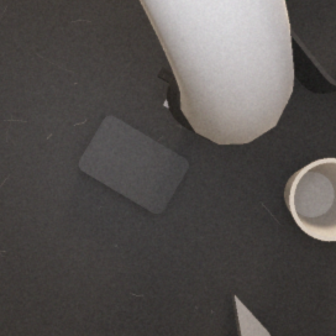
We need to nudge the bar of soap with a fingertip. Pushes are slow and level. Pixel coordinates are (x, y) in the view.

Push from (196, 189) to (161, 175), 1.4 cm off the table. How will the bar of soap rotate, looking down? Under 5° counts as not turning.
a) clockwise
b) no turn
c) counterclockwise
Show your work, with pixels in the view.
In the view, it goes mostly left.
The center of mass is at (133, 164).
The push's line passes through the center of mass.
Pushing left, through the center of mass, slides it with almost no turn.
Answer: b
